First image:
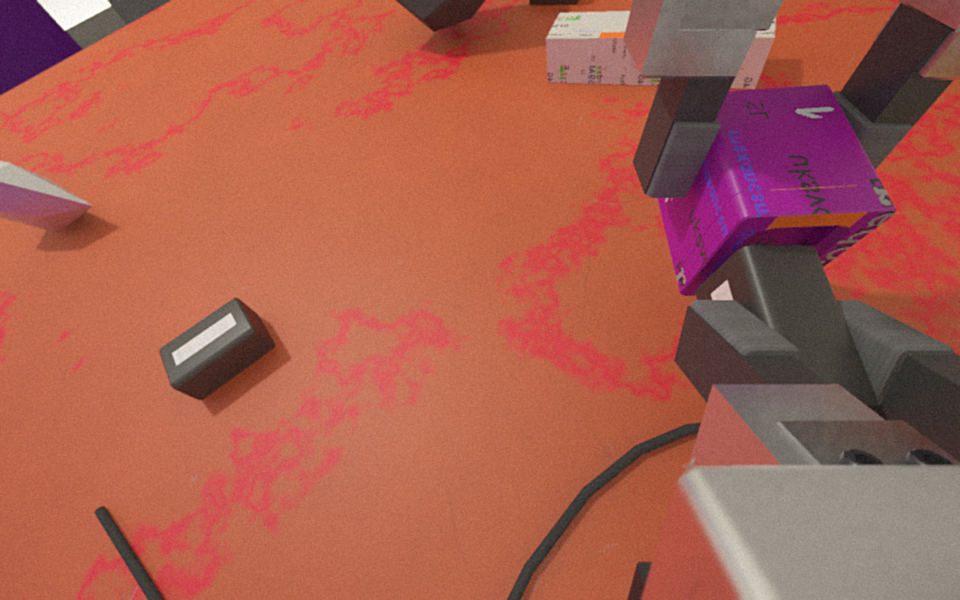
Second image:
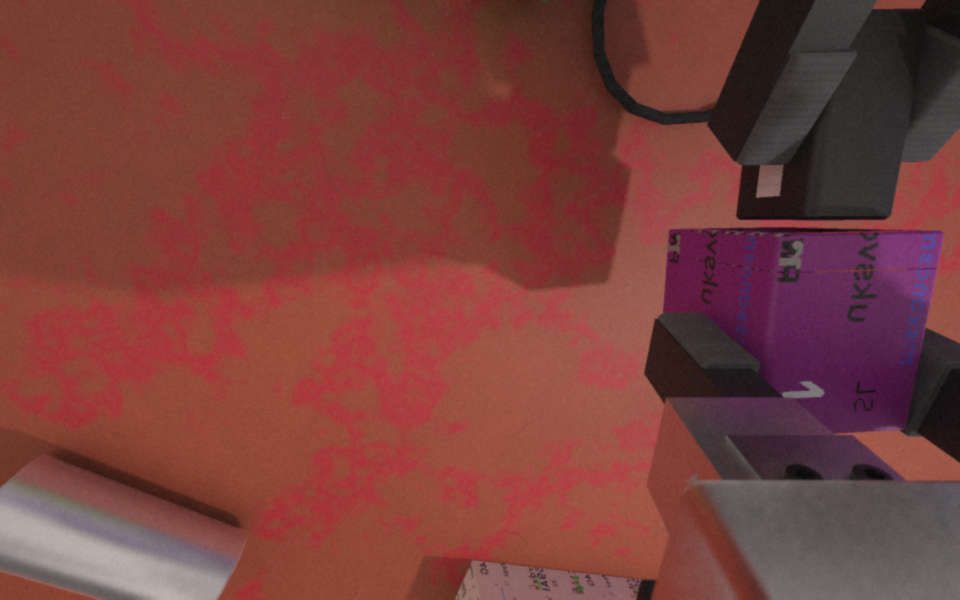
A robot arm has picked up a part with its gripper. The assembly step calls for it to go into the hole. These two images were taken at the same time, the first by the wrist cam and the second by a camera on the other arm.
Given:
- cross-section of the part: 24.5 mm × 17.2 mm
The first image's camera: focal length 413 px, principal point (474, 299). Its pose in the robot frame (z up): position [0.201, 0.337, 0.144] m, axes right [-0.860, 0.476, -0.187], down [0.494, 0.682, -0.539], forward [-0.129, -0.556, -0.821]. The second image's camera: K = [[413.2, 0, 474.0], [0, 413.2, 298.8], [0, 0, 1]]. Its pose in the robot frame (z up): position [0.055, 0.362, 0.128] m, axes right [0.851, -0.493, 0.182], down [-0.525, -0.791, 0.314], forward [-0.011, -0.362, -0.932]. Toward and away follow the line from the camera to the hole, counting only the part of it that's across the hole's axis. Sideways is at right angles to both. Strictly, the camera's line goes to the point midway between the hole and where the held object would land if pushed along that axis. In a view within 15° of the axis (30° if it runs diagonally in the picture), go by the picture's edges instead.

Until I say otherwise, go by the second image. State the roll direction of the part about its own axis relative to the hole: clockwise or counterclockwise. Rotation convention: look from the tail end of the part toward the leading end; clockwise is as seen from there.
Clockwise
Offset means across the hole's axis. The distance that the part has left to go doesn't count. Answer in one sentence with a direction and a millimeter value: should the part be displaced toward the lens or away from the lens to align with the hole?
It should be displaced 4.0 mm toward the lens.
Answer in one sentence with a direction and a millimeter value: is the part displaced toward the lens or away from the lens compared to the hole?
It is displaced 4.0 mm away from the lens.
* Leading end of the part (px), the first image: (748, 269)
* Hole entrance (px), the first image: (770, 260)
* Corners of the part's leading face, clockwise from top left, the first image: (695, 290), (744, 244), (814, 244), (752, 291)
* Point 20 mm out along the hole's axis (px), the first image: (797, 336)
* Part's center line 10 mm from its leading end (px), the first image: (760, 306)
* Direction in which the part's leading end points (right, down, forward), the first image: [0.01, -0.90, 0.43]
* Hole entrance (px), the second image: (780, 229)
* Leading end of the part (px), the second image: (803, 219)
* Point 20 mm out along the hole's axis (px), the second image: (792, 133)
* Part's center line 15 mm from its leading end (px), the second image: (814, 148)
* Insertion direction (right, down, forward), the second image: [0.02, 0.98, 0.19]
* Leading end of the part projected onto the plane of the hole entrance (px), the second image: (802, 229)
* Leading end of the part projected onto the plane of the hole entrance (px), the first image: (746, 262)
